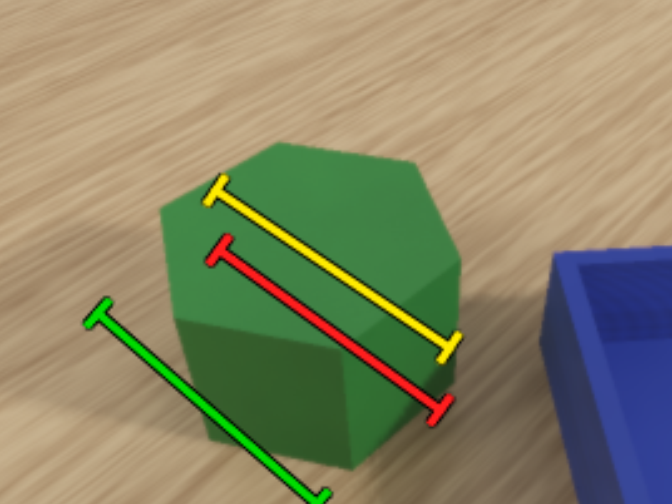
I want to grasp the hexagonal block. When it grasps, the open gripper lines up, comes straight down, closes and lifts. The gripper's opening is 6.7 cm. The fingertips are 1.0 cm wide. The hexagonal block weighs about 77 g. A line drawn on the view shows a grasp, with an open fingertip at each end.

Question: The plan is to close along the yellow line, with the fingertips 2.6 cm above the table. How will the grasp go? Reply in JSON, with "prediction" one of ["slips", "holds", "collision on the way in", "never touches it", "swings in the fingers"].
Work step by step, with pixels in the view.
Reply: Open fingertips: [215, 190] and [449, 347]
Way in: clear.
The fingers overlap it by 1.1 cm from their tips.
Width at the pads: 5.1 cm
Once gripped, the pads press on it head-on.
Weight: about 77 g
Center of mass: [313, 299], 0.4 cm horizontally from the middle of where it's gripped
The pads can hold that.
Answer: {"prediction": "holds"}
